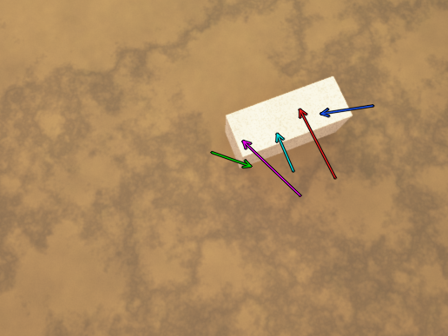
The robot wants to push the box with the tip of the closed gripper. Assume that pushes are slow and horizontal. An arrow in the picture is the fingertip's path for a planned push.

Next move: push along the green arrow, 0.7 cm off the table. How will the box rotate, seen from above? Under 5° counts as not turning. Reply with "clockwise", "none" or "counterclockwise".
counterclockwise
